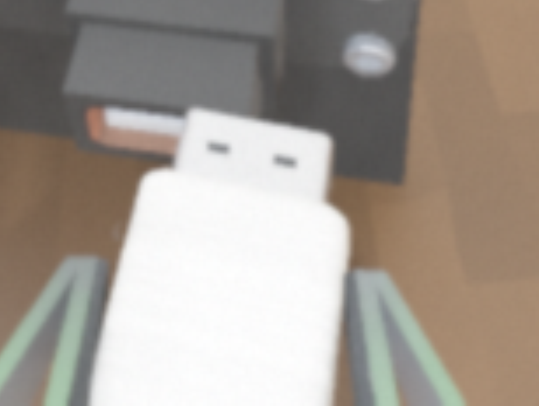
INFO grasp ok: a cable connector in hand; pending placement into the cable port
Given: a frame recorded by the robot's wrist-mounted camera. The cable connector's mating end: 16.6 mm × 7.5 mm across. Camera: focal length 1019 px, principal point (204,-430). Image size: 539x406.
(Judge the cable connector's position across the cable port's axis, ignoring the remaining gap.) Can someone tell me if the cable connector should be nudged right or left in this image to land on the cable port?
It should be nudged left.
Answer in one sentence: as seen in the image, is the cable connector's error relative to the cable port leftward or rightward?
Its error is rightward.
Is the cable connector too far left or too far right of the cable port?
right
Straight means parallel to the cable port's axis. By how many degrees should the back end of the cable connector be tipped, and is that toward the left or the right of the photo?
4°, toward the right.
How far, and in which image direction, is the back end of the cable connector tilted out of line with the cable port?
4° to the left
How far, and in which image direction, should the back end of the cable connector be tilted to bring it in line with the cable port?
4° to the right
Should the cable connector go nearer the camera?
No
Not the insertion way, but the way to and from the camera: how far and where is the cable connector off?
8.4 mm too close to the camera
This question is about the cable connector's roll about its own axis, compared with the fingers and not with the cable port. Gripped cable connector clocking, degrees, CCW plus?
+4°
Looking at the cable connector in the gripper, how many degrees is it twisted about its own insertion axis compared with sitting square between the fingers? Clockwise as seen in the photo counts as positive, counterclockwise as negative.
-4°
